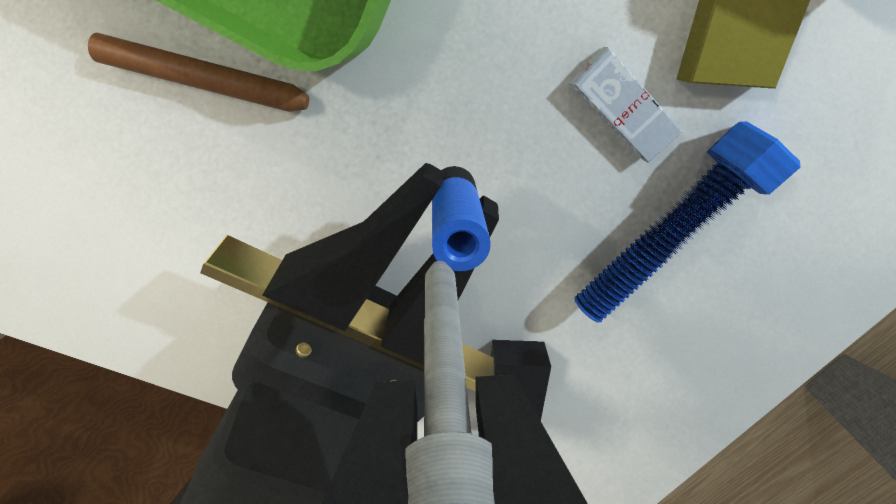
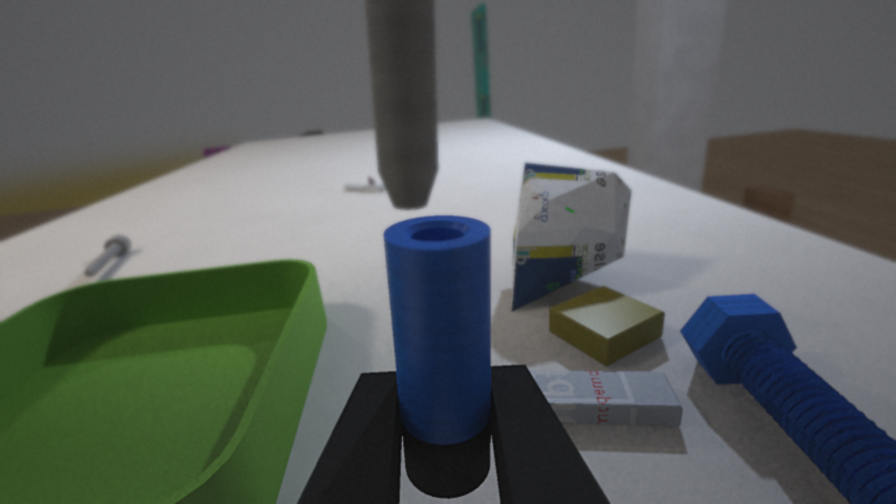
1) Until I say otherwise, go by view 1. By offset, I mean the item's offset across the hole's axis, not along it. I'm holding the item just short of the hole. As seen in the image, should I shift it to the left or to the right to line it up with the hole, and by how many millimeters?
To the right, 5.5 mm

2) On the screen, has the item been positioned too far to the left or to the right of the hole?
It has been positioned too far to the left.

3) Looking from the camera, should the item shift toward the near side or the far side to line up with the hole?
Near side

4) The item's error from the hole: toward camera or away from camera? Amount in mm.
Away from camera, 2.6 mm.

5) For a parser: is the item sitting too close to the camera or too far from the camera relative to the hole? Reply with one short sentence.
It is too far from the camera.
